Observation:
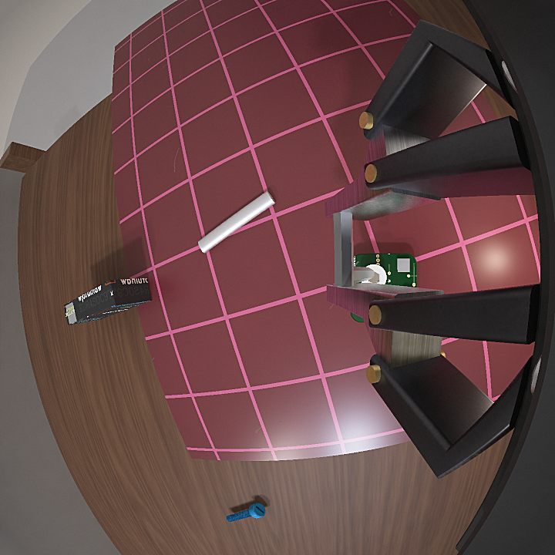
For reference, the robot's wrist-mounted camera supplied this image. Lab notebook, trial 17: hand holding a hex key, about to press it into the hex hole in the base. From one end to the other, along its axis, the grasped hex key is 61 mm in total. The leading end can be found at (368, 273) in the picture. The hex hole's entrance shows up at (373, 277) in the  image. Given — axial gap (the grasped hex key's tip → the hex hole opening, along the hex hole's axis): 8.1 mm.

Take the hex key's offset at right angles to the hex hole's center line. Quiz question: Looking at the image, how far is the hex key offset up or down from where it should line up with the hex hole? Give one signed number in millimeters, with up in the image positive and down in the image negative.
+2 mm
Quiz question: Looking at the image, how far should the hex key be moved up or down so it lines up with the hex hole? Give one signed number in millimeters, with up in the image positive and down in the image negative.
-2 mm
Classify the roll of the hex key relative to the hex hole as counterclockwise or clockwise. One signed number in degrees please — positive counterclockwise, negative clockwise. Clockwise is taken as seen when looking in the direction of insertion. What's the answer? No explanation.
0
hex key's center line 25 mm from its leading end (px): (361, 274)
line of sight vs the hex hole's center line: 3 deg
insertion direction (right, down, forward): [0.31, -0.02, 0.95]
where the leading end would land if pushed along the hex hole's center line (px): (368, 273)
